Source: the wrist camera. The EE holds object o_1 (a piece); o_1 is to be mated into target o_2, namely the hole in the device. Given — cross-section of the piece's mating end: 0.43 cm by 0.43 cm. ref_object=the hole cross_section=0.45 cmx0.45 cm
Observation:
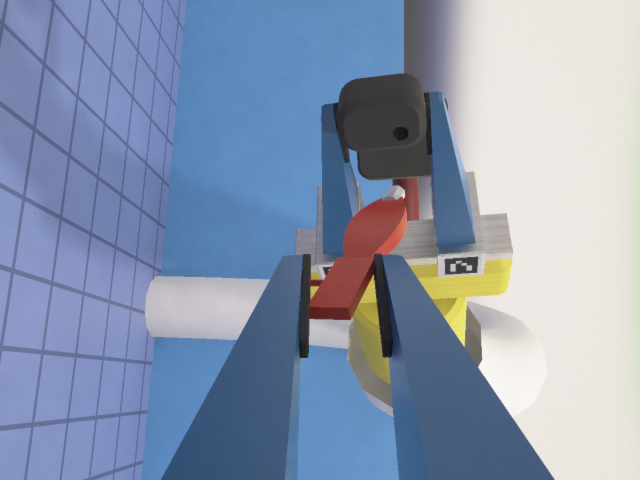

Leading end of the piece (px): (396, 193)
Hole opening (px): (400, 133)
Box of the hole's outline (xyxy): [392, 126, 408, 140]
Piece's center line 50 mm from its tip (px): (340, 291)
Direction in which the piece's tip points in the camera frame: [0.31, -0.43, 0.85]
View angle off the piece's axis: 24 degrees
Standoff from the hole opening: 27.9 mm
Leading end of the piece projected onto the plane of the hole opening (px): (395, 137)
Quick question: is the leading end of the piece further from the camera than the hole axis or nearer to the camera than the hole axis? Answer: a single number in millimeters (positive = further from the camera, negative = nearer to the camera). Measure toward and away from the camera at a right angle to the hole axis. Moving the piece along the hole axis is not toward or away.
1.1
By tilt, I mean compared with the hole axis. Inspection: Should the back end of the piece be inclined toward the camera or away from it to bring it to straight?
The back end should be inclined 14° away from the camera.
